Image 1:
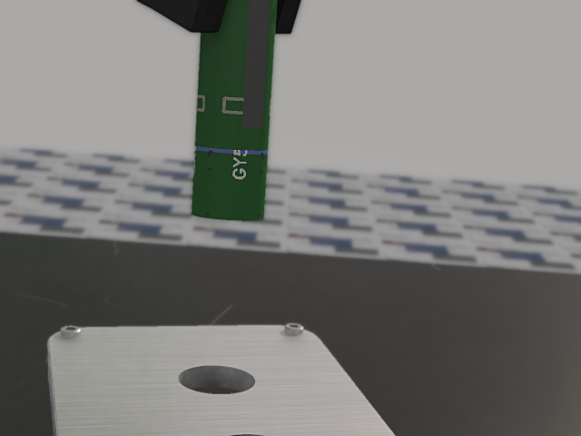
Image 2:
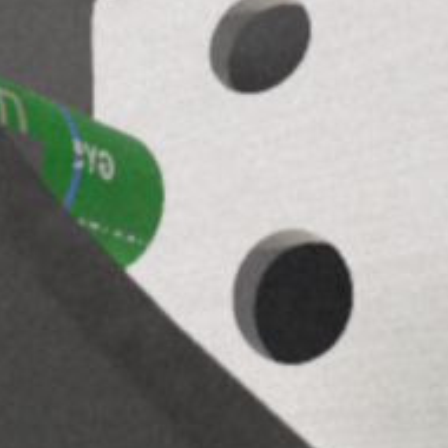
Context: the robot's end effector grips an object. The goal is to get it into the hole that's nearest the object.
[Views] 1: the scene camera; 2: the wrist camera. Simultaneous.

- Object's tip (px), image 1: (227, 216)
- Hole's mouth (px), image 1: (216, 379)
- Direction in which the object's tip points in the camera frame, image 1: [-0.06, 0.99, 0.12]
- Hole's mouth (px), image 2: (290, 294)
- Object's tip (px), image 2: (105, 201)
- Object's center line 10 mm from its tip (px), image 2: (45, 179)
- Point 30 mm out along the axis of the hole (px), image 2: (144, 213)
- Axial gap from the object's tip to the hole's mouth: 36.5 mm
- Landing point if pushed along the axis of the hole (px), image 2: (288, 302)
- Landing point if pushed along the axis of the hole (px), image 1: (217, 377)
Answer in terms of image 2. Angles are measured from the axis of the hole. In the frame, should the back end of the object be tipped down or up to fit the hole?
up
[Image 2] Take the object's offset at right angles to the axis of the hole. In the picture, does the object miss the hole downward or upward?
It misses downward in the picture.
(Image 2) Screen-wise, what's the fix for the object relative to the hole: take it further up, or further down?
Take it further up on the screen.
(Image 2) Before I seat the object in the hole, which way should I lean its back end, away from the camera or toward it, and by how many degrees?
Away from the camera, by 3 degrees.
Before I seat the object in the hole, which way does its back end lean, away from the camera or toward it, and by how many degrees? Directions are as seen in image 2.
Toward the camera, by 3 degrees.
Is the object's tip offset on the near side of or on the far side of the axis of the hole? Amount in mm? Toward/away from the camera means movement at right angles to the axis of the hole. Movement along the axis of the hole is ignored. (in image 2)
Near side, 0.2 mm
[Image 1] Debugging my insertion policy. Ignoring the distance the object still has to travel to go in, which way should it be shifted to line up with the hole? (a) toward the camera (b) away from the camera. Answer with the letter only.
a
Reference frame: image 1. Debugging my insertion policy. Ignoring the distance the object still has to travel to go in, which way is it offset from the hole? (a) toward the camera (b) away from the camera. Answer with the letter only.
b
